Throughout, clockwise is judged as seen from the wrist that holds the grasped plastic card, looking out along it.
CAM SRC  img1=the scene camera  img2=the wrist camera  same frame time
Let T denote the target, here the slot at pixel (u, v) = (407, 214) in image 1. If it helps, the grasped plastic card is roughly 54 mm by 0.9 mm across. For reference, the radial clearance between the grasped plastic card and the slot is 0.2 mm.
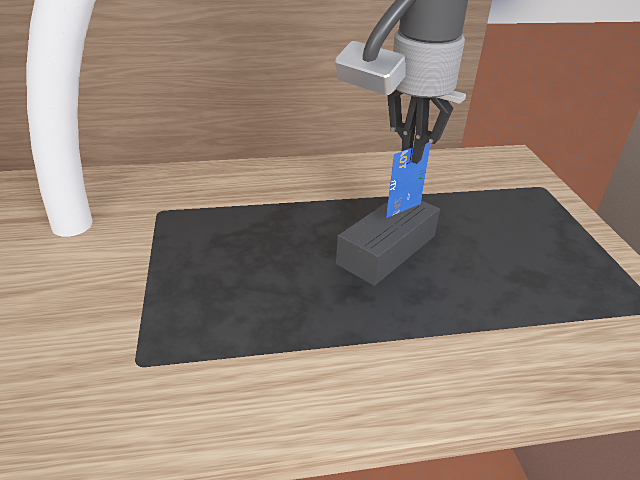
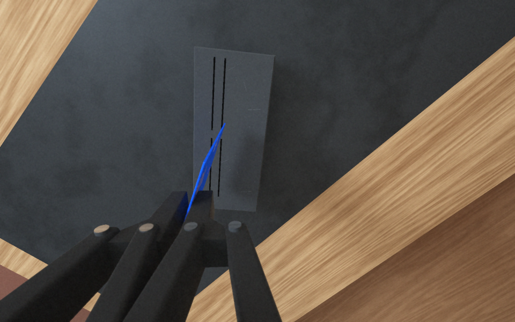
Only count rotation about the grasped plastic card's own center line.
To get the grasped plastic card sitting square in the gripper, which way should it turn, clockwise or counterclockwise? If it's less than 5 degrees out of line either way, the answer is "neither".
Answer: counterclockwise
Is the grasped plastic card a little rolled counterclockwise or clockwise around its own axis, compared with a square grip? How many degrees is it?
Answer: clockwise, 22 degrees
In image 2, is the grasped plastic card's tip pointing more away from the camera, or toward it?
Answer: away
